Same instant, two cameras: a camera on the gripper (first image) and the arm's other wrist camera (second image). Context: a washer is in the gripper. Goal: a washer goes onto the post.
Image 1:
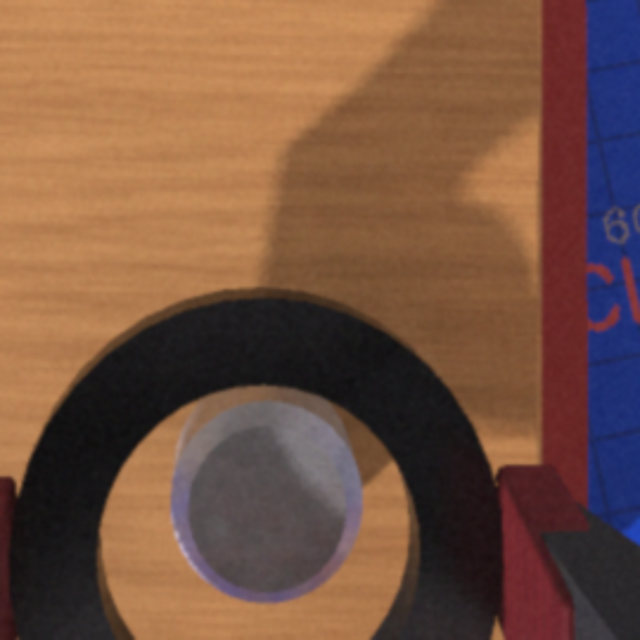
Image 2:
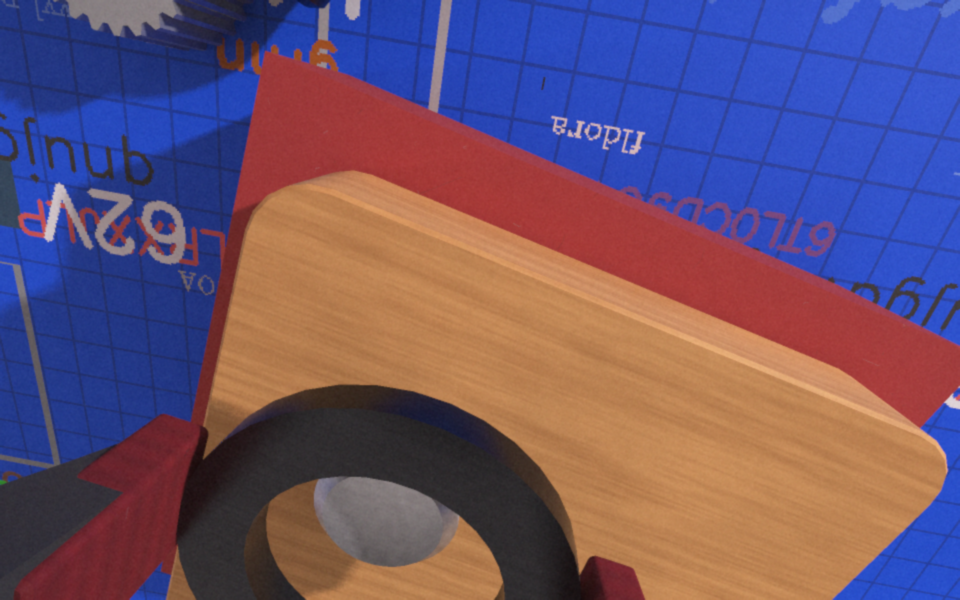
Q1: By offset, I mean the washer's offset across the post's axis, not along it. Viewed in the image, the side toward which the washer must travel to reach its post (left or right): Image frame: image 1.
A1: Right
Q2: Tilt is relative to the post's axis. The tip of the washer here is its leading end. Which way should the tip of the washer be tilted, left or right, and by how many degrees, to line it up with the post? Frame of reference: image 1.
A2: Right, 2 degrees
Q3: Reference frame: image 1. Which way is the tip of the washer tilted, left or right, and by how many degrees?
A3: Left, 2 degrees
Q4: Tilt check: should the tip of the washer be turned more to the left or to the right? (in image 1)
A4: right
